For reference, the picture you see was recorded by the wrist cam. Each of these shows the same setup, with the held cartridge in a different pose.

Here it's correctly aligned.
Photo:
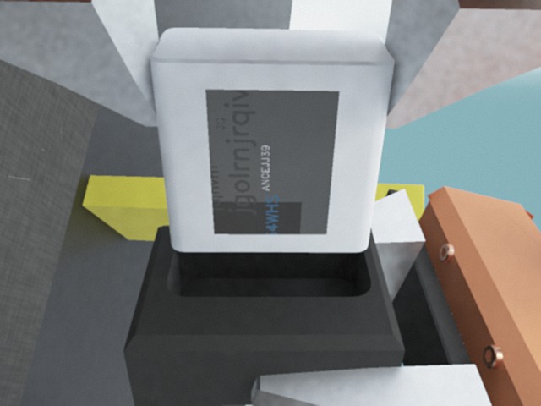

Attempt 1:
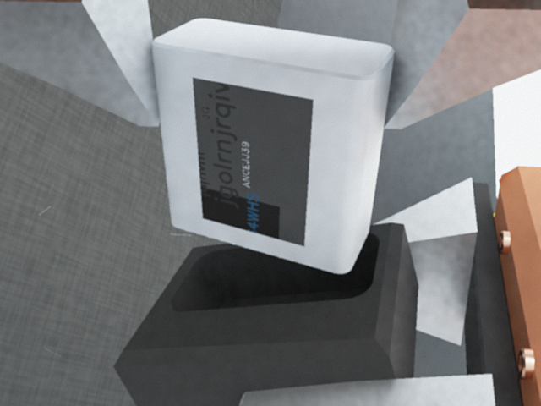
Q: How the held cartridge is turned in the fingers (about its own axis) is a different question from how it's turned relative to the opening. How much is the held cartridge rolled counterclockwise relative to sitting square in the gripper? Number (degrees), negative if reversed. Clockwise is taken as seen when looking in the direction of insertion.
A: -24

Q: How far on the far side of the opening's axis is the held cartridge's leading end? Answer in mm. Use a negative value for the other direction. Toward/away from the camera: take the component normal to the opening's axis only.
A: 6.3

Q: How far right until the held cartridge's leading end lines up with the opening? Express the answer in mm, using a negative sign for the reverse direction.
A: -2.7

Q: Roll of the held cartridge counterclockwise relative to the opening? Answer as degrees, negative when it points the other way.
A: -8
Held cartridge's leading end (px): (269, 226)
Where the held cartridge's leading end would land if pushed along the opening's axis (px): (279, 253)

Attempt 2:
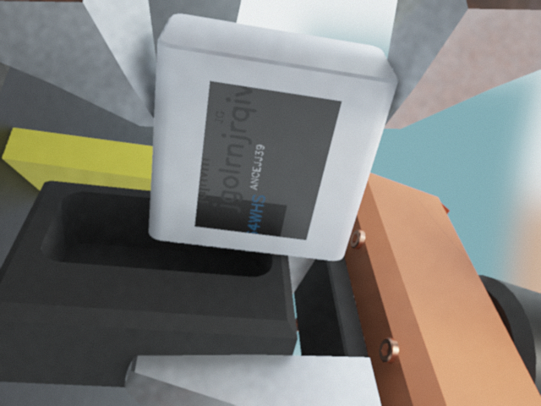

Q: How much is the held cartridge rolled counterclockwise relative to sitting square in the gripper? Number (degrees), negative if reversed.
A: 0

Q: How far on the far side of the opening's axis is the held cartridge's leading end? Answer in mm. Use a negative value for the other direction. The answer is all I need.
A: 4.9

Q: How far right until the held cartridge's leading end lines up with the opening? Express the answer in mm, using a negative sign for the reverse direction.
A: -17.7

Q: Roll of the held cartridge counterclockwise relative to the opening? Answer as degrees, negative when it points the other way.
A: -3
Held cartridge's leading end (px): (248, 225)
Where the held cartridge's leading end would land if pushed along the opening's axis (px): (248, 227)

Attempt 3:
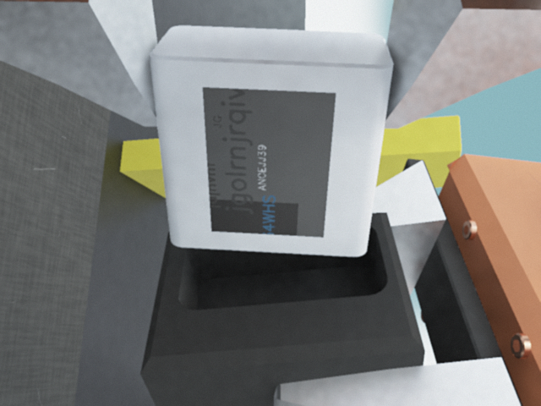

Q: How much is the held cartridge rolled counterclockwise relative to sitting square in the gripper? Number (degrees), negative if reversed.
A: -5

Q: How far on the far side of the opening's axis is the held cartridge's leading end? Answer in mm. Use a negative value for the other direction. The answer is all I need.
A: 3.8

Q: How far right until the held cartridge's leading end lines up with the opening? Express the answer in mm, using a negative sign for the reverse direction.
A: 1.2

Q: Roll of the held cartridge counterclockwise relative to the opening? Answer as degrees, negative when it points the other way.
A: -5
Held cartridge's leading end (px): (270, 226)
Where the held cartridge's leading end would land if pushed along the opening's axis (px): (274, 252)

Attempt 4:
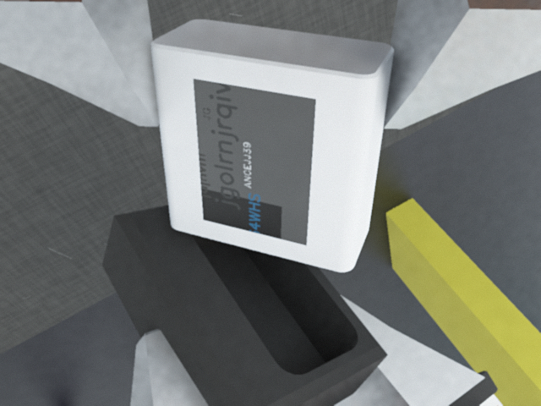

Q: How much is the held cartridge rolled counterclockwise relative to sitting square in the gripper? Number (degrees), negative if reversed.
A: -22

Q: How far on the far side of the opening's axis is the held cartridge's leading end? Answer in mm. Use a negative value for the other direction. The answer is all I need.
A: 4.8

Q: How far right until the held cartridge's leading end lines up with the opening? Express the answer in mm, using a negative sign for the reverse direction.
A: 5.2

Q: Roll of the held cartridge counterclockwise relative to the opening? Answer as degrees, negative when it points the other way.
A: 32
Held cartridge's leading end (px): (269, 226)
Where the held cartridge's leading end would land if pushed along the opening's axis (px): (256, 253)

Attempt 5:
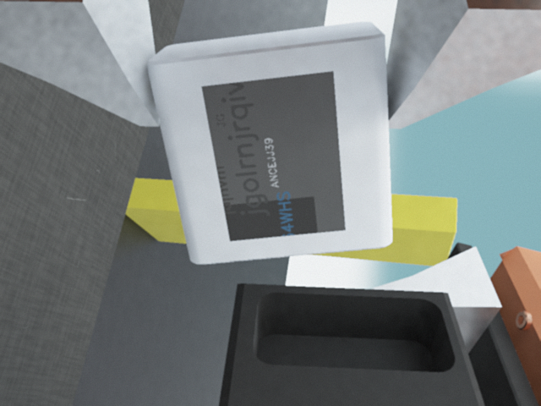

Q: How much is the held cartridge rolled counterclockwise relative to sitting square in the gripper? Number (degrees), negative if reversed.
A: -3

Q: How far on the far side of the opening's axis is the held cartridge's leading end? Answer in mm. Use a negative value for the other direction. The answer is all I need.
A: 1.6

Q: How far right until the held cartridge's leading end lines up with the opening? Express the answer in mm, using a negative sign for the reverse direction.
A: 15.5

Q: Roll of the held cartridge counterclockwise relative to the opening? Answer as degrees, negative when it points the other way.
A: 1
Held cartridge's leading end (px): (290, 234)
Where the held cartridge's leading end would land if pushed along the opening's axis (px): (286, 317)
